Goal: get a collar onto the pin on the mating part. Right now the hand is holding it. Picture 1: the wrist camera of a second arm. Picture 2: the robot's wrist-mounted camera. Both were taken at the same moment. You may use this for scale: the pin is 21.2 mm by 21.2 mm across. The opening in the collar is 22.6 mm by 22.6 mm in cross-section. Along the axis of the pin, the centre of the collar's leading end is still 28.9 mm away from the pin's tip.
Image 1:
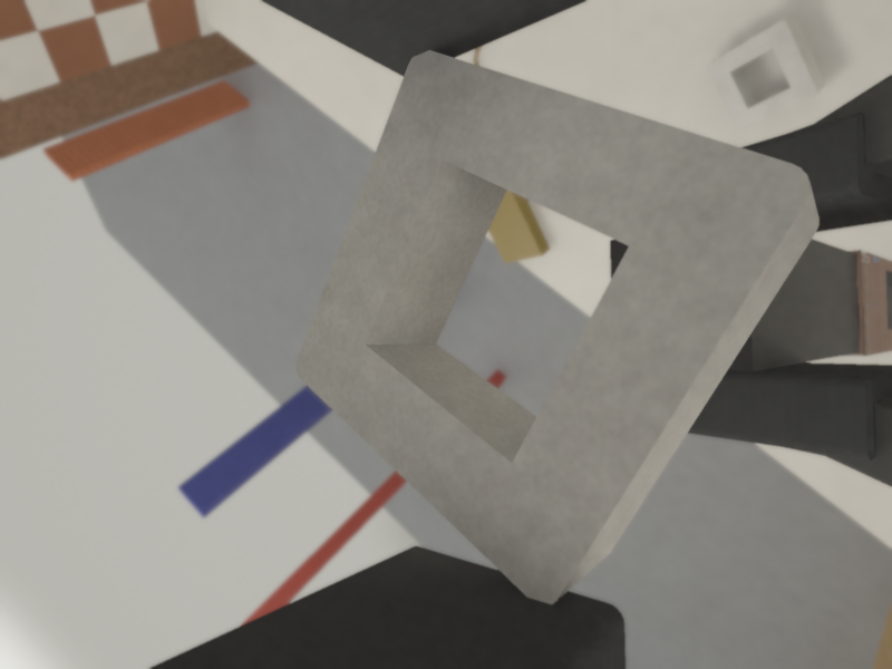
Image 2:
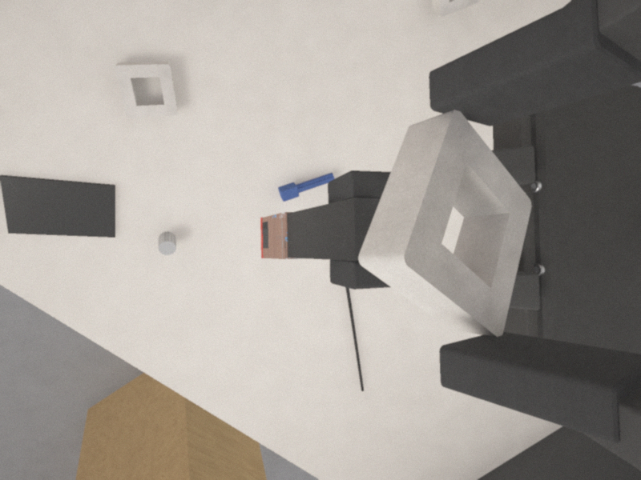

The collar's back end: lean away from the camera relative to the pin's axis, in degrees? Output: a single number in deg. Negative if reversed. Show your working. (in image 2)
Leading end at (432, 230)
10 mm back along its center line: (465, 227)
If it were straight, that would be at (459, 228)
The difference has a component of 5.8 px away from the camera
At about 2.93 px/mm, that's 5.8 / 2.93 = 2.0 mm
Its back end leans asin(2.0 / 10) = 12° that way, so its leading end points toward the camera
=> 12

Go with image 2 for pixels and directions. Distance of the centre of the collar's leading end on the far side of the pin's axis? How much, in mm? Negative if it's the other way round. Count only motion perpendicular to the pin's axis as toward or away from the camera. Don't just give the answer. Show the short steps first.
Image 2: leading end at (432, 230), pin at (381, 229)
Image 1: leading end at (537, 309), pin at (674, 299)
Let g be the gap along the axis, d the offset away from image 2's camera, and s the offset downward in image 2
s ≈ 1.6 mm
In image 2 it looks 13.7 mm out along the axis: 0.57 g + 0.82 d - 0.01 s = 13.7
In image 1 it looks 15.0 mm out along the axis: 0.42 g - 0.89 d - 0.16 s = 15.0
Solving: g = 29.0 mm, d = -3.4 mm
=> -3.4

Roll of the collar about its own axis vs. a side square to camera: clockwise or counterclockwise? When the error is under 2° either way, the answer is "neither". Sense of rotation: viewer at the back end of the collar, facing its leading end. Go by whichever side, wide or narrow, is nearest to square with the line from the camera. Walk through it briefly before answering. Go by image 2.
Across its leading end, its midline runs from (409, 300) to (452, 168)
Square to the camera, that would run from (438, 307) to (425, 154)
So it's rolled about 34° clockwise
=> clockwise

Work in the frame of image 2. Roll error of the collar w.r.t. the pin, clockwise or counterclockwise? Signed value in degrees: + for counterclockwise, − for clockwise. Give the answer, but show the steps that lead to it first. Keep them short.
Across its leading end, its midline runs from (409, 300) to (452, 168)
Matched to the pin, that would run from (436, 307) to (428, 154)
So it's rolled about 31° clockwise
=> -31

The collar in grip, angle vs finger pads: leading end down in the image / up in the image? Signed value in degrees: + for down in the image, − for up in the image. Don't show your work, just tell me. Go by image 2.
1

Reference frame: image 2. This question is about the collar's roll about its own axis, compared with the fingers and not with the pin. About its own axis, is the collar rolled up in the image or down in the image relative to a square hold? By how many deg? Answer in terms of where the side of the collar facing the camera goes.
up, 31°
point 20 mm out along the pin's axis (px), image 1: (601, 295)
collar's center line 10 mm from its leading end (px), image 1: (494, 305)
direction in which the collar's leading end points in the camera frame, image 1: [0.60, 0.02, 0.80]
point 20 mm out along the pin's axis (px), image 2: (420, 225)
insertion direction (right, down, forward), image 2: [-0.43, 0.03, 0.90]
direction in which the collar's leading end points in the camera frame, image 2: [-0.60, 0.06, 0.80]
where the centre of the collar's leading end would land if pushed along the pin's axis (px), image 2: (373, 234)
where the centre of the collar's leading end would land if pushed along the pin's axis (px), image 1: (653, 312)
